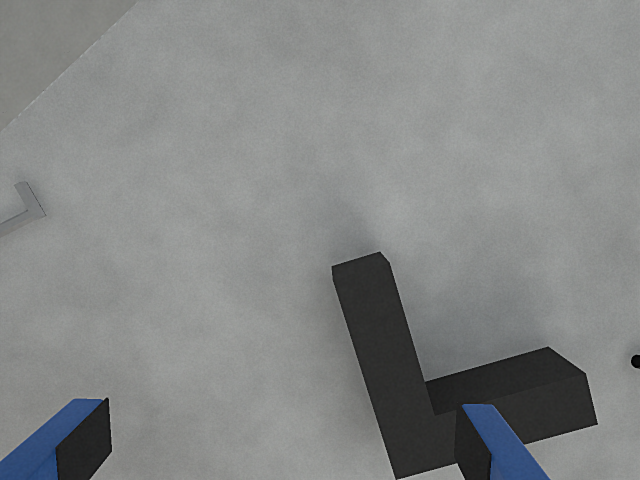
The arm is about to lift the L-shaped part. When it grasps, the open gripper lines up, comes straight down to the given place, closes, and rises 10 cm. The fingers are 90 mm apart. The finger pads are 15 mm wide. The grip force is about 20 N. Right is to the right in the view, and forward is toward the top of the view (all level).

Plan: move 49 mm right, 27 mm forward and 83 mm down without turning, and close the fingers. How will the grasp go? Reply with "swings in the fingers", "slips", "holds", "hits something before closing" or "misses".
holds
